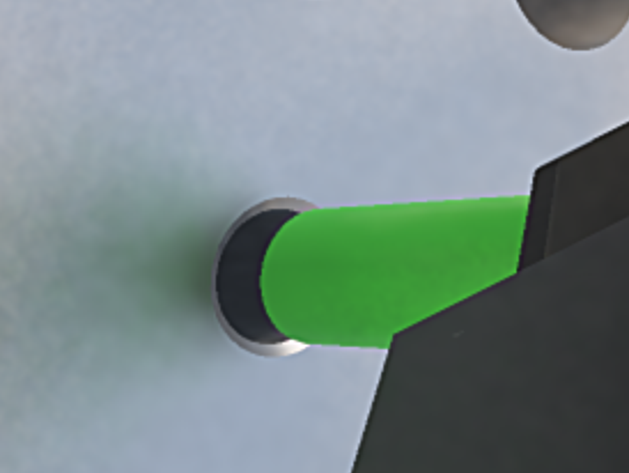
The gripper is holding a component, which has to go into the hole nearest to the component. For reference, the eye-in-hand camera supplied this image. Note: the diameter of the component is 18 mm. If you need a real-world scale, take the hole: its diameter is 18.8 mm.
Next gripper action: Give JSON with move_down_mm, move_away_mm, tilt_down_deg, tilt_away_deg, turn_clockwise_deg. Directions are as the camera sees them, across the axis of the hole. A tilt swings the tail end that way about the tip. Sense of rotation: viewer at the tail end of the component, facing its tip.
{"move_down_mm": 0.1, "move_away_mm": 0.1, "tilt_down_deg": 0, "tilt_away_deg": 0, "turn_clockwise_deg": 0}
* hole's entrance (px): (281, 275)
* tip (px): (319, 275)
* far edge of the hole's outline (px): (338, 276)
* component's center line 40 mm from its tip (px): (494, 274)
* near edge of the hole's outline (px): (221, 275)
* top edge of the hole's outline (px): (287, 208)
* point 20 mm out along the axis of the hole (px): (356, 276)
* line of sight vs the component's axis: 31°
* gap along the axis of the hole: 10.7 mm
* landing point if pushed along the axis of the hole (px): (281, 275)
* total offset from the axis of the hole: 0.1 mm
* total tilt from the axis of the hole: 0°
